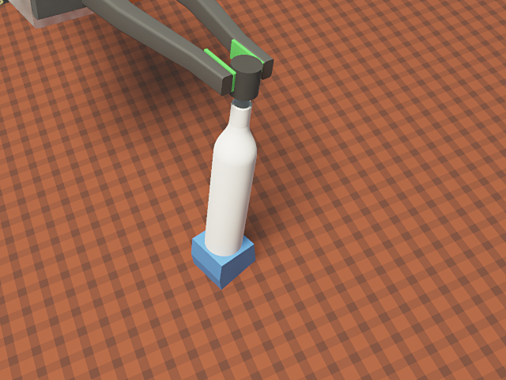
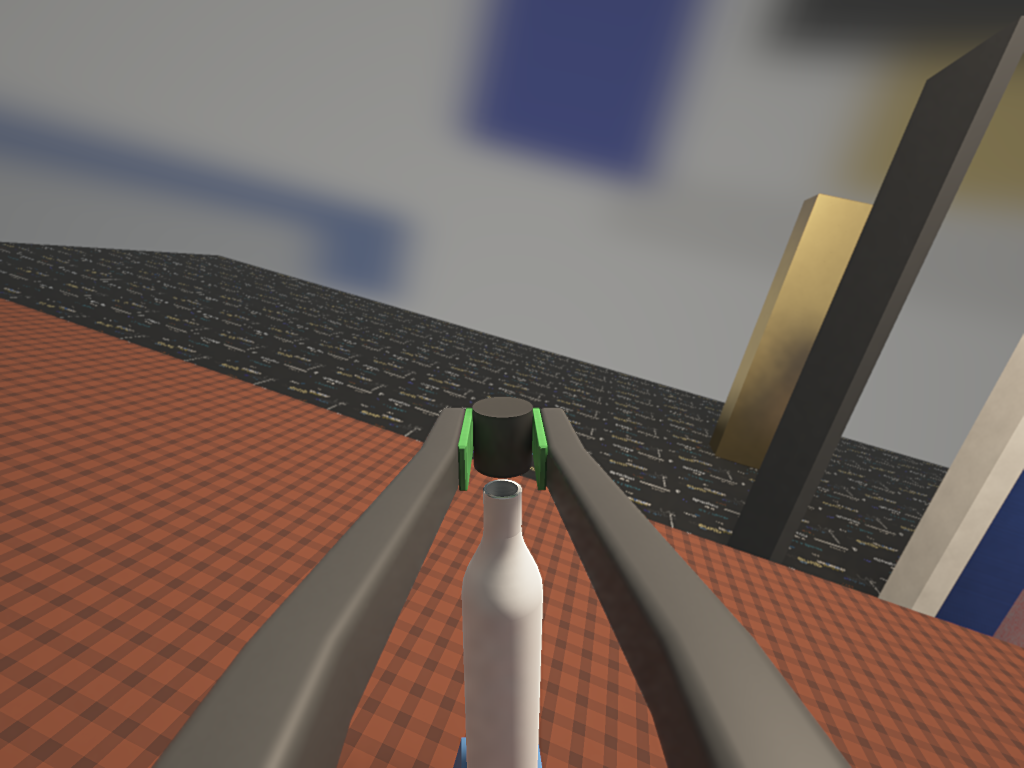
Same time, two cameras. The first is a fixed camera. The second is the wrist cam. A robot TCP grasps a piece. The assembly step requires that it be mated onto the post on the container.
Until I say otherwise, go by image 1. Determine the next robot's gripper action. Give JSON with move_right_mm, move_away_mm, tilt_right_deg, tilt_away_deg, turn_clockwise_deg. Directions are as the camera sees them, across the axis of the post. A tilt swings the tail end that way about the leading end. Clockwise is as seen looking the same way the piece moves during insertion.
{"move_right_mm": 0.2, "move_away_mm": -0.1, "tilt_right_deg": 0, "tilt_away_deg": 0, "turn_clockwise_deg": 0}
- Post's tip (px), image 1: (241, 103)
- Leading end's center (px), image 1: (243, 91)
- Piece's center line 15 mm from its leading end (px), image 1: (246, 70)
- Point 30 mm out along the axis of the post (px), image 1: (247, 60)
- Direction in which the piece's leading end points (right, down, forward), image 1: [-0.12, 0.69, 0.71]
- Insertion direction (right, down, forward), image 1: [-0.12, 0.69, 0.71]
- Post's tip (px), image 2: (502, 488)
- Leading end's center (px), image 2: (502, 464)
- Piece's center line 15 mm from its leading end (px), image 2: (502, 419)
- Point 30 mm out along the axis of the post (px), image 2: (502, 398)
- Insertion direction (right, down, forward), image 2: [-0.01, 0.96, 0.30]
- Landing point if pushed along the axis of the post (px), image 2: (502, 488)
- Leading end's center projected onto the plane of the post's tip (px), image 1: (241, 103)
